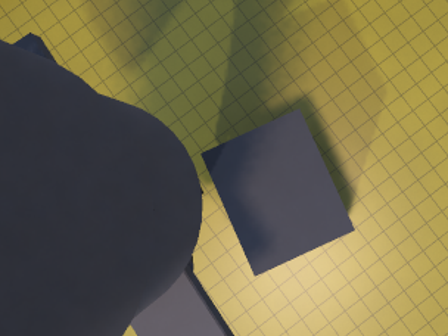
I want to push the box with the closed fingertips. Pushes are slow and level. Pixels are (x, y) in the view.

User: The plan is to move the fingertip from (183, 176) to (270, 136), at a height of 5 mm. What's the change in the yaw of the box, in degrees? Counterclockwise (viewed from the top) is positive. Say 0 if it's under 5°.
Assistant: -38
